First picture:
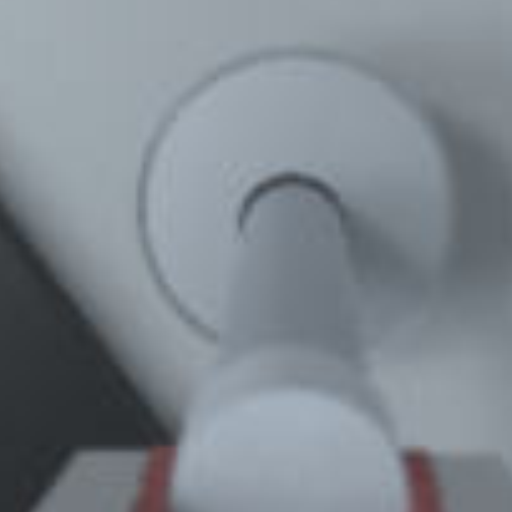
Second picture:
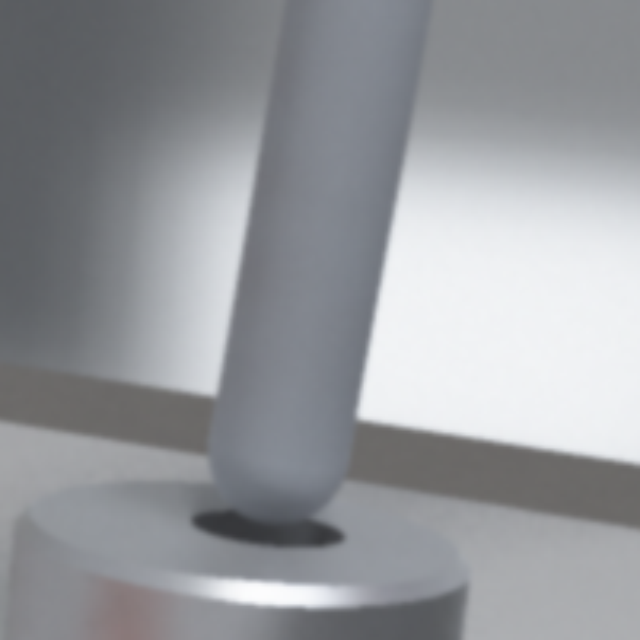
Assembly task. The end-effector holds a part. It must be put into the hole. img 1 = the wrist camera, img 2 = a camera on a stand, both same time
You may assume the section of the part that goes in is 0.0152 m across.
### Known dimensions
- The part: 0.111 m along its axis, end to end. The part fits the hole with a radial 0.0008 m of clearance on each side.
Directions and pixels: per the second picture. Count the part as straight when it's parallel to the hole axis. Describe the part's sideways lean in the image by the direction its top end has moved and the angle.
Right, 3.9°

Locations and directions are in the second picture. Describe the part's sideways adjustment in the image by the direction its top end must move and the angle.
Left, 3.9°

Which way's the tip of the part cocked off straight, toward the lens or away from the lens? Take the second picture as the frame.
Toward

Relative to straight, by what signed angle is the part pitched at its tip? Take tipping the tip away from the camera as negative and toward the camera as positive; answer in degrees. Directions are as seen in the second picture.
+1.6°

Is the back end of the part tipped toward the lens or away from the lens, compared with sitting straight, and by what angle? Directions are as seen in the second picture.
Away from the lens, 1.6°
